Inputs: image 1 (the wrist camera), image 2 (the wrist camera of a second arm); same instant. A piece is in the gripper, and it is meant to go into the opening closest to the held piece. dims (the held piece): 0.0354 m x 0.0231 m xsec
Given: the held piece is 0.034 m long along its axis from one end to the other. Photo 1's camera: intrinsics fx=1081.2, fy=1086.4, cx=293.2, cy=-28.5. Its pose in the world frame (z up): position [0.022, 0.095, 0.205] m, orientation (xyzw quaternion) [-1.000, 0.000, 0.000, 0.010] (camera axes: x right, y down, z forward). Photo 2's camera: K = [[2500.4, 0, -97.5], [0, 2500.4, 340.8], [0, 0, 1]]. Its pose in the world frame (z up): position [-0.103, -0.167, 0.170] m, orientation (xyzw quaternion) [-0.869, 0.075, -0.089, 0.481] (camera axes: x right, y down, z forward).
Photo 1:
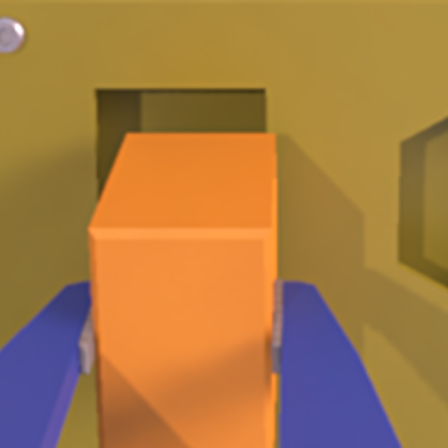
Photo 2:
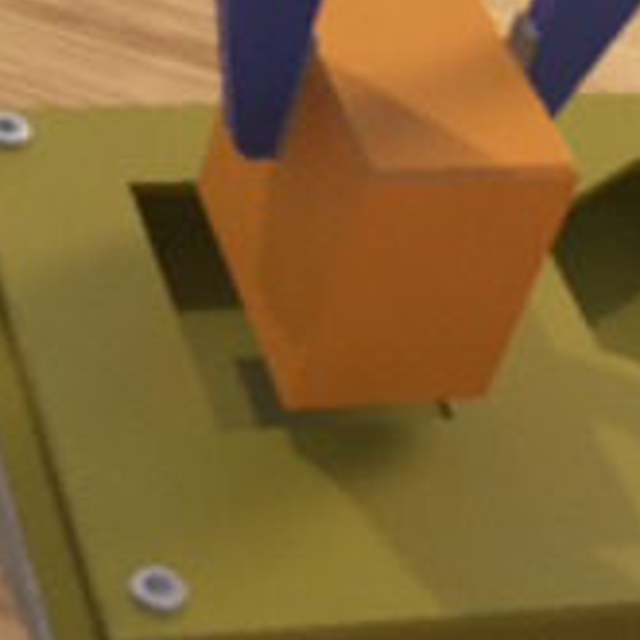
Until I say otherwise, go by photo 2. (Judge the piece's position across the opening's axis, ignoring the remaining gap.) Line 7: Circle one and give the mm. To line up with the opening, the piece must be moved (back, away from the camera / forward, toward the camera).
Back, away from the camera, 1.2 mm
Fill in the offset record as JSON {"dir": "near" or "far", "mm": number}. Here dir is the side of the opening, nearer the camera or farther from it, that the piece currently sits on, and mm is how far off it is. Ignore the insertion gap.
{"dir": "near", "mm": 1.2}
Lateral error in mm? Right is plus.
5.0 mm
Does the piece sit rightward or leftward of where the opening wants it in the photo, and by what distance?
Rightward, 5.0 mm
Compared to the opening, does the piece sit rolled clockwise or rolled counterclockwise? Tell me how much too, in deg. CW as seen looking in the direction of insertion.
0°
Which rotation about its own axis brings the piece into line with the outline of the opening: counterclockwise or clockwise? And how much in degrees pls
0°
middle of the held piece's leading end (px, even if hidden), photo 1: (204, 236)
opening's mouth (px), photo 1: (182, 205)
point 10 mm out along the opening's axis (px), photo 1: (176, 233)
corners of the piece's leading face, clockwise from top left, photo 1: (134, 137), (269, 137), (270, 331), (141, 331)
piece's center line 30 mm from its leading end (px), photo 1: (185, 341)
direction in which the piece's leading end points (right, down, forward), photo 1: [0.00, -0.22, 0.97]
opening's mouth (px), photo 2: (284, 296)
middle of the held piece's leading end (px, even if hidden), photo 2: (333, 293)
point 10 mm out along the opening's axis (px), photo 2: (306, 233)
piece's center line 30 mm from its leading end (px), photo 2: (406, 89)
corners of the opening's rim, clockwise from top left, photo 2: (127, 183), (343, 176), (454, 418), (219, 432)
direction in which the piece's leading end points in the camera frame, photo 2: [-0.13, 0.70, 0.71]
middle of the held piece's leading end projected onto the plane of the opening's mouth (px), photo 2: (325, 317)
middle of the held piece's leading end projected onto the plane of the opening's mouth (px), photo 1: (205, 225)
